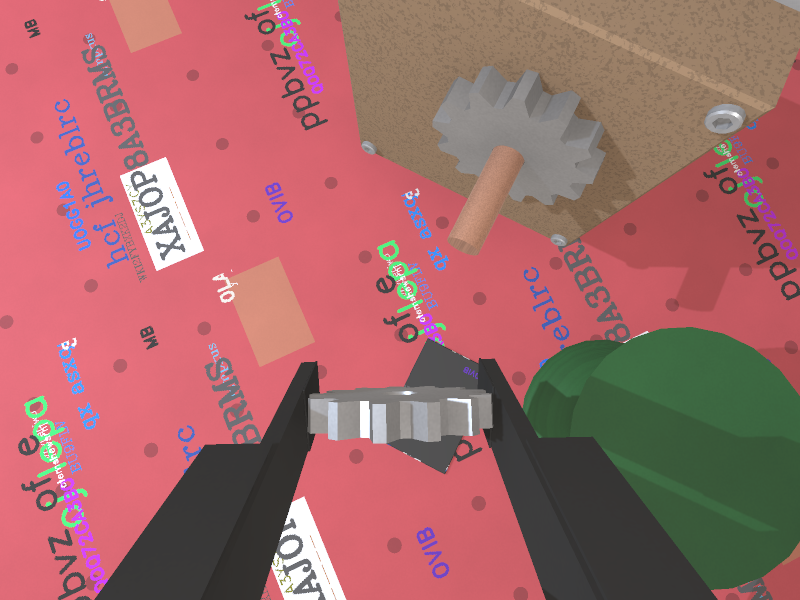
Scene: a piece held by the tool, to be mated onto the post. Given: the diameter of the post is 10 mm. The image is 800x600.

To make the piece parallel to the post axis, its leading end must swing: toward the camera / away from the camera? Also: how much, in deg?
away, 2°
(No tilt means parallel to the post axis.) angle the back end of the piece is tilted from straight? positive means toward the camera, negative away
-2°
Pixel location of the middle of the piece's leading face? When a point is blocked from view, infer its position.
x=399, y=393
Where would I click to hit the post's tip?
x=462, y=246
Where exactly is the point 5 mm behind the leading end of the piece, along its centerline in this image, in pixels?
x=399, y=411
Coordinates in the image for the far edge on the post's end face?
x=460, y=251
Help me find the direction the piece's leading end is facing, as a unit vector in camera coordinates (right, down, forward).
[-0.02, -0.99, 0.13]
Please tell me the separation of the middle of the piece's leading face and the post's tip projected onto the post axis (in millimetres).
45.5 mm
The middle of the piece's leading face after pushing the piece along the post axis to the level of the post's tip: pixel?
x=469, y=252
